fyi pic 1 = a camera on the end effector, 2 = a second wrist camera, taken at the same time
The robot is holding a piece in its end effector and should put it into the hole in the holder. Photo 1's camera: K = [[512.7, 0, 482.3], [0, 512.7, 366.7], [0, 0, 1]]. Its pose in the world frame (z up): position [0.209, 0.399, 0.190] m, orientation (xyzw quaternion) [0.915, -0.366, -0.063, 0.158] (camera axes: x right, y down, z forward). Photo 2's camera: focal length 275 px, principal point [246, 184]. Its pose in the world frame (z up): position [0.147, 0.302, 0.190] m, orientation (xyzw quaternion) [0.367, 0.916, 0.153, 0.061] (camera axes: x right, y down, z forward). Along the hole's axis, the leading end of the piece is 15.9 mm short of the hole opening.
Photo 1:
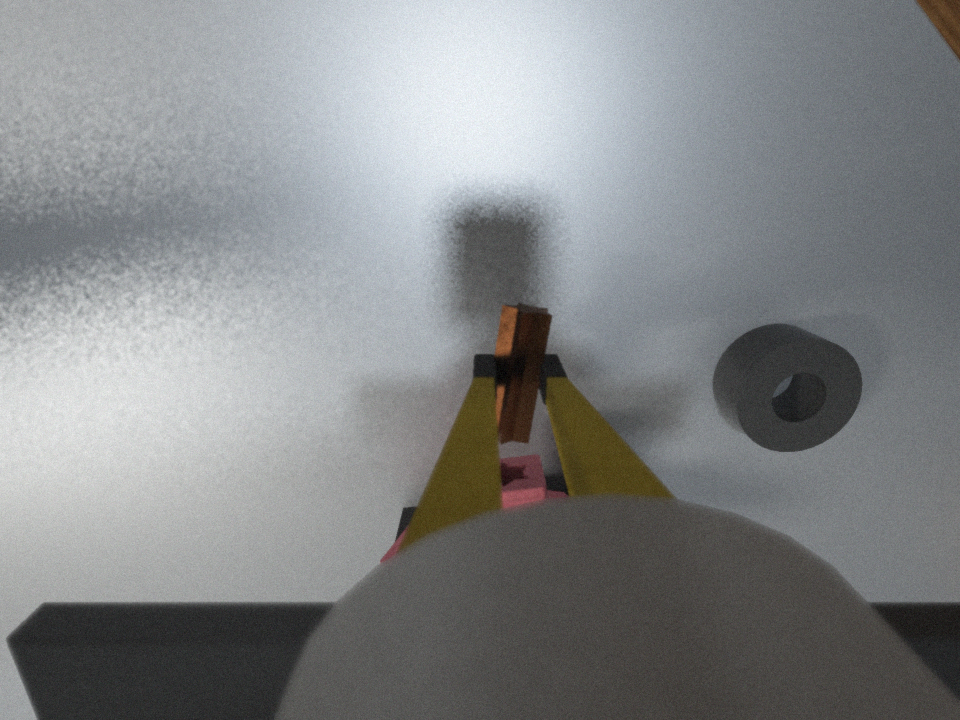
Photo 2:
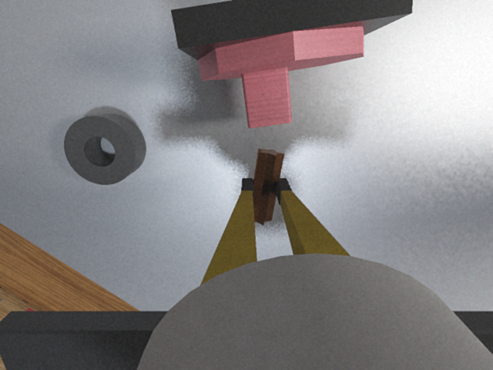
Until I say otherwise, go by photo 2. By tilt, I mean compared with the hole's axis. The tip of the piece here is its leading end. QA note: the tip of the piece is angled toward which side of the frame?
Right
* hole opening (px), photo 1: [509, 473]
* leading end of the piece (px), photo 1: [507, 434]
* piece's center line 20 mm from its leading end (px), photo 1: [516, 379]
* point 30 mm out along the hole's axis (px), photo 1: [499, 394]
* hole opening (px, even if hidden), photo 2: [268, 123]
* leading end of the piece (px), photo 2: [270, 151]
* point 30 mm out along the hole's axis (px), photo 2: [274, 174]
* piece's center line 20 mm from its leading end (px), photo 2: [264, 184]
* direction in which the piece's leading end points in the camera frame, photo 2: [0.14, -0.93, -0.34]
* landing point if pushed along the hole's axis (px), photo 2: [267, 123]
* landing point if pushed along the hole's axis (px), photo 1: [512, 475]

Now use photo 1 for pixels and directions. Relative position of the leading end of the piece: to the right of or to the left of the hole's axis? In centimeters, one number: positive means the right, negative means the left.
0.09
